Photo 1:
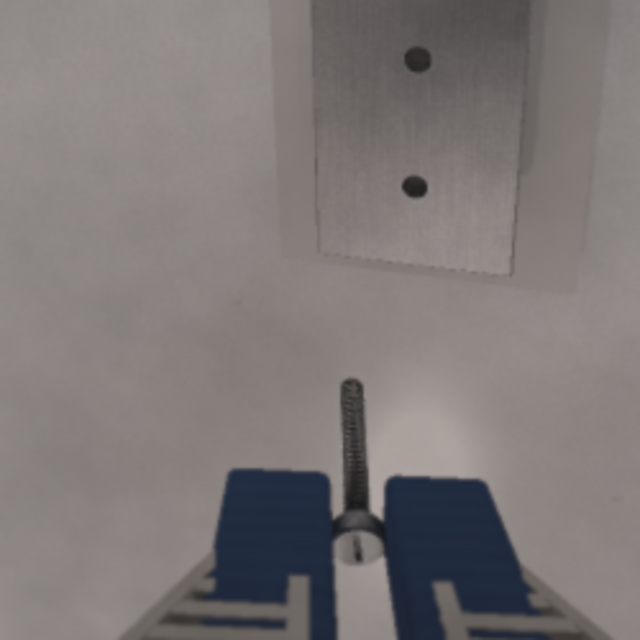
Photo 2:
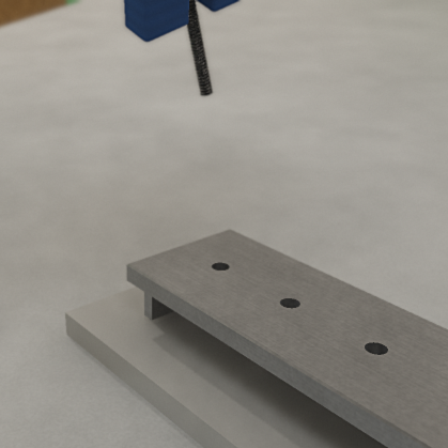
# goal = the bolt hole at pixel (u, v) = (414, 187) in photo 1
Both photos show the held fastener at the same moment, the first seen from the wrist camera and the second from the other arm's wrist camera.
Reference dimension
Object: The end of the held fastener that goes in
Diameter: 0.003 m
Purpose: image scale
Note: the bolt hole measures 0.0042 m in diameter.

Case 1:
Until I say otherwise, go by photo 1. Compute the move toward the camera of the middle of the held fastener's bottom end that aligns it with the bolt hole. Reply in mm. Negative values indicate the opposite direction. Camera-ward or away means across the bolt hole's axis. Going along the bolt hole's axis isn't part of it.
9.0
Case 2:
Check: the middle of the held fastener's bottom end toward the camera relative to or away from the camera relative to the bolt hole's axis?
away
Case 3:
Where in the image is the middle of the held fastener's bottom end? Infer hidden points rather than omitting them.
(351, 386)
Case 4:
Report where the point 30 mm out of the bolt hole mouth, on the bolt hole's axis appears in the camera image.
(380, 294)
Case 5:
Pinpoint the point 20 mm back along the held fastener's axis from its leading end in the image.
(357, 525)
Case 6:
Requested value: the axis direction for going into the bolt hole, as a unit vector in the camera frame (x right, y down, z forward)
[0.26, -0.37, 0.89]
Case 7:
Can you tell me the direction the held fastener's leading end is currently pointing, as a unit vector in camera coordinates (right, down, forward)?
[0.02, -0.41, 0.91]
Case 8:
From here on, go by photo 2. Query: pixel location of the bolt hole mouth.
(220, 266)
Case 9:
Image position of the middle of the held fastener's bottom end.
(206, 94)
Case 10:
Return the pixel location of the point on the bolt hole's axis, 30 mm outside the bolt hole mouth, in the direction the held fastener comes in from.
(225, 139)
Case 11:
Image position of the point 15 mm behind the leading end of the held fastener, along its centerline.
(193, 24)
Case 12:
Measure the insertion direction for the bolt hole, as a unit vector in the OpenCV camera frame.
[0.04, 0.88, 0.47]
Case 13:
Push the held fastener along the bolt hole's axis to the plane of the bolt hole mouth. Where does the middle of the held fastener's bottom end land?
(203, 251)
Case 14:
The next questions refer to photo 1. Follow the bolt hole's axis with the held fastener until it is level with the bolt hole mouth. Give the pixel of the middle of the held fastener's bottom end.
(400, 233)
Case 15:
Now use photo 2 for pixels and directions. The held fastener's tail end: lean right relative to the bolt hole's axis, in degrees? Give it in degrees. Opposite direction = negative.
-12
